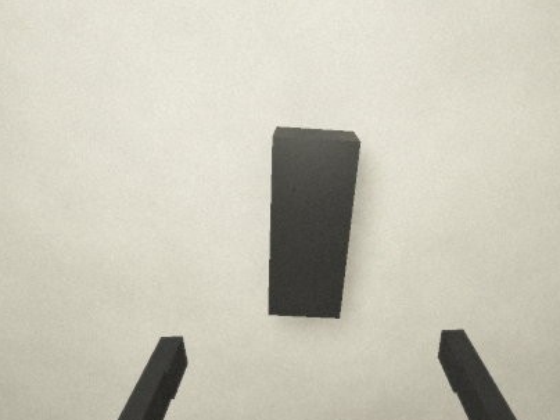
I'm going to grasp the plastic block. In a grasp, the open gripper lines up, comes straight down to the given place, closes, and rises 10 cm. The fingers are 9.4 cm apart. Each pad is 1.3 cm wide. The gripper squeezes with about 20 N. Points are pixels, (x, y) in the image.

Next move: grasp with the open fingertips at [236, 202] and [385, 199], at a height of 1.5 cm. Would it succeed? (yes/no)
yes
